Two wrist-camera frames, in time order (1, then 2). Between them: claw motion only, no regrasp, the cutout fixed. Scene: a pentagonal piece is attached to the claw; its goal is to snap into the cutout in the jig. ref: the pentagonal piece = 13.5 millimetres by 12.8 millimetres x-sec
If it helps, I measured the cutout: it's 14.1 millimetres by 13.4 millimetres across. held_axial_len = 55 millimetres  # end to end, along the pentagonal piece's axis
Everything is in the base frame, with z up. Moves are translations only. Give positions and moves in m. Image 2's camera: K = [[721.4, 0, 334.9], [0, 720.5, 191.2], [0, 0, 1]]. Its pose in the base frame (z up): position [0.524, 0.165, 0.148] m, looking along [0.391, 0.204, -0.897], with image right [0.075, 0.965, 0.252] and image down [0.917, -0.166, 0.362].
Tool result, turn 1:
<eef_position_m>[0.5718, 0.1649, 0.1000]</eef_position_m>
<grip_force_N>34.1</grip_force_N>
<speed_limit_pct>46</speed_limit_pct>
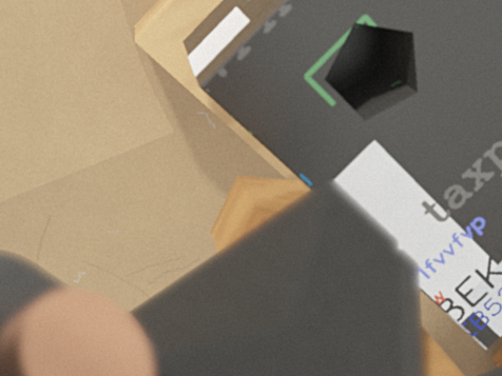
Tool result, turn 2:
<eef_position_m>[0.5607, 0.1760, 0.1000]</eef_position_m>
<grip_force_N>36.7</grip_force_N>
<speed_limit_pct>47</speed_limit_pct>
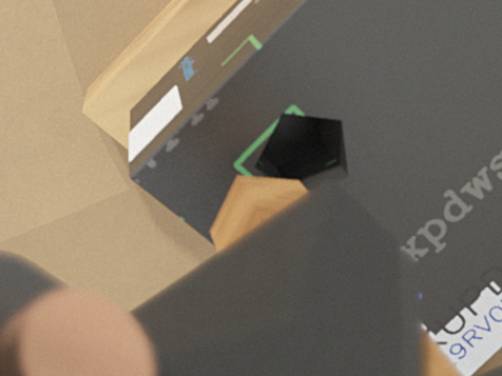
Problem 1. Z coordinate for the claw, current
0.1000 m

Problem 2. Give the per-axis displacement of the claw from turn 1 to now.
[-0.0111, 0.0111, 0.0000]

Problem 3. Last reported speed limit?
47%
